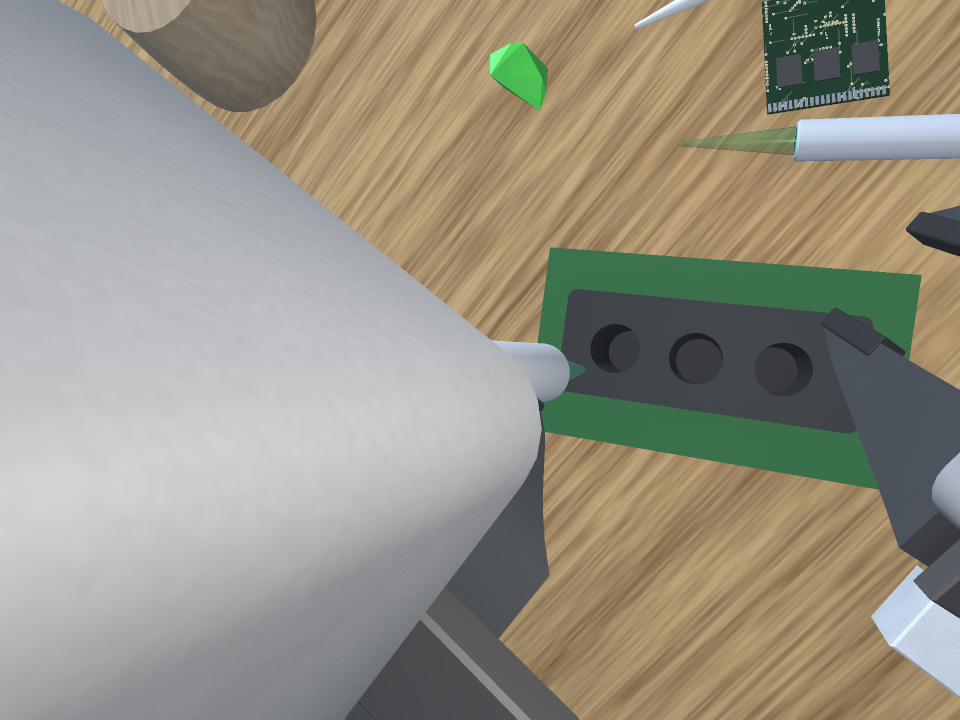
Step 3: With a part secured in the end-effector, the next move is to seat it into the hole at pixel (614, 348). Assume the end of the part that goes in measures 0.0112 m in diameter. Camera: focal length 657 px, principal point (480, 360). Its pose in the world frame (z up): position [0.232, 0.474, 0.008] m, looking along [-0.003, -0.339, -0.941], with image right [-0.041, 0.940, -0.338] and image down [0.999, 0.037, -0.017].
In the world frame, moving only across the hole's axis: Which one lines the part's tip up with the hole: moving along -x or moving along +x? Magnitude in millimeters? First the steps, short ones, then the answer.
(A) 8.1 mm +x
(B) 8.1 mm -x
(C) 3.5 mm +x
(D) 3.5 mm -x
Move right ≈ 8.1 mm, along [-0.04, 1.00, 0.00]
Move toward the bottom of the picture ≈ -7.8 mm, along [1.00, 0.04, 0.00]
x: 8.1 × -0.04 + -7.8 × 1.0 = -8.1 mm
Final answer: B

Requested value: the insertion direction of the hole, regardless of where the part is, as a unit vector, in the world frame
[0.00, 0.00, -1.00]

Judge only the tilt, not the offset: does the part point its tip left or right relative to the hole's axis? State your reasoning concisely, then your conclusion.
Tip at (582, 369)
50 mm back along its center line: (536, 372)
If it were straight, that would be at (546, 368)
The difference has a component of 10.1 px left
At about 3.59 px/mm, that's 10.1 / 3.59 = 2.8 mm
Its tail end leans asin(2.8 / 50) = 3° that way, so its tip points right
Final answer: right

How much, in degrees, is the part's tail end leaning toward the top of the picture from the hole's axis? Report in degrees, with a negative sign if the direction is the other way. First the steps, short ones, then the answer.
Tip at (582, 369)
50 mm back along its center line: (536, 372)
If it were straight, that would be at (546, 368)
The difference has a component of 4.1 px toward the bottom of the picture
At about 3.69 px/mm, that's 4.1 / 3.69 = 1.1 mm
Its tail end leans asin(1.1 / 50) = 1° that way, so its tip points toward the top of the picture
Final answer: -1

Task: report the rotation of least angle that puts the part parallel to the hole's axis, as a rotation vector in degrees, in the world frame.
[-3, -1, 0]

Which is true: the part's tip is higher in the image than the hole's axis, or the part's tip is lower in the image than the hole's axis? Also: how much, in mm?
7.8 mm lower

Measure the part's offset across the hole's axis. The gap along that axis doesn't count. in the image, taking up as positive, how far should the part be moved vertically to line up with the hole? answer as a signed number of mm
+7.8 mm

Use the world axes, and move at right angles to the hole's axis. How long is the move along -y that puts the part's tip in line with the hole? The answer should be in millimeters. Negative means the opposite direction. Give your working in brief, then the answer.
Move right ≈ 8.1 mm, along [-0.04, 1.00, 0.00]
Move toward the bottom of the picture ≈ -7.8 mm, along [1.00, 0.04, 0.00]
y: 8.1 × 1.0 + -7.8 × 0.04 = 7.8 mm
Final answer: -7.8

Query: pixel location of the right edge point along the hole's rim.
(640, 348)

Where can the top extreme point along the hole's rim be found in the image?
(614, 324)

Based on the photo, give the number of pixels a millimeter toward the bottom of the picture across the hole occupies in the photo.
2.7

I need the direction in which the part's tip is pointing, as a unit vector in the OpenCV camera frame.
[0.39, -0.01, 0.92]

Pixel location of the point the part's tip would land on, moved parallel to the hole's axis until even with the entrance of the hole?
(592, 369)
